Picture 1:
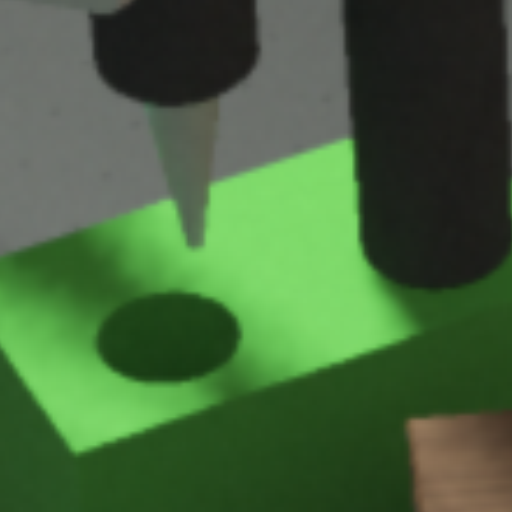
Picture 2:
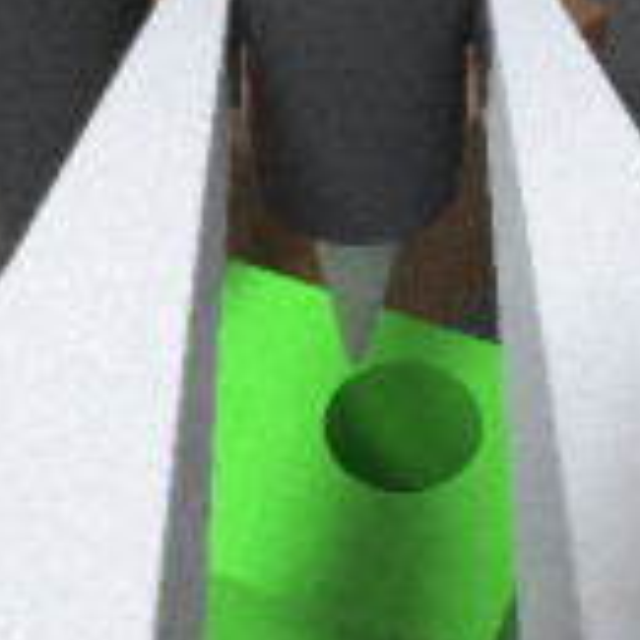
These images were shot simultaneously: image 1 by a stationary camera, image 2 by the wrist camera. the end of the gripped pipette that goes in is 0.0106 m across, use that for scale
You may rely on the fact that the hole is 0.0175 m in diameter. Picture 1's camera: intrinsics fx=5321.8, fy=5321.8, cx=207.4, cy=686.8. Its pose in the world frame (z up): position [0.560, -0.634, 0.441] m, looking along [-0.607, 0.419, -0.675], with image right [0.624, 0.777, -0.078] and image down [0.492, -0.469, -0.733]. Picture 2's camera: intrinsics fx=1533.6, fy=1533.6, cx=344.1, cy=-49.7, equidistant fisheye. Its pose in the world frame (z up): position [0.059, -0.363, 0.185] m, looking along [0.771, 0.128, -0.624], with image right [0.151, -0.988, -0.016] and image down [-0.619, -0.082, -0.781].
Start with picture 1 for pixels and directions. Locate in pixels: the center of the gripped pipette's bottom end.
[195, 244]
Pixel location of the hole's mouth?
[168, 337]
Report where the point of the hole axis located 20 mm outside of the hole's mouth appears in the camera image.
[154, 204]
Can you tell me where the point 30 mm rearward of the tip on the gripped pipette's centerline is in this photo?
[175, 41]
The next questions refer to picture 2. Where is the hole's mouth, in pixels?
[403, 424]
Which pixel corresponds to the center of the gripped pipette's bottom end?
[355, 357]
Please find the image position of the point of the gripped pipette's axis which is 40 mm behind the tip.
[358, 71]
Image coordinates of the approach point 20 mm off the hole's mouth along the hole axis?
[405, 313]
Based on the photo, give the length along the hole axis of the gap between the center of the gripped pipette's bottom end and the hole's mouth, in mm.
11.4 mm
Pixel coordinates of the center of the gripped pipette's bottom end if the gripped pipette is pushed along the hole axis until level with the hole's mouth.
[356, 418]
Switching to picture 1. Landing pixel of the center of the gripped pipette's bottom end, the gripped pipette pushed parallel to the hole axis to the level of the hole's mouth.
[203, 319]
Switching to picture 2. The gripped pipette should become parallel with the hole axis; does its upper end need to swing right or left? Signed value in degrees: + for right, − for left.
-1
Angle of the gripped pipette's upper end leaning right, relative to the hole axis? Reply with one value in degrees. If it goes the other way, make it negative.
+1
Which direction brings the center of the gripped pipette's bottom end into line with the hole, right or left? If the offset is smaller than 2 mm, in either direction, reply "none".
Right
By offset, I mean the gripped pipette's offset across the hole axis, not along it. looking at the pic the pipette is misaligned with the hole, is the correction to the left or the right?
to the right
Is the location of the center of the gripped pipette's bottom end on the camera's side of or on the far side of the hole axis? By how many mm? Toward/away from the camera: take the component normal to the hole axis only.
Far side, 0.9 mm
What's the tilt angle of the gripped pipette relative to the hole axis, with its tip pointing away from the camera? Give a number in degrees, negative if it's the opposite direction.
-1
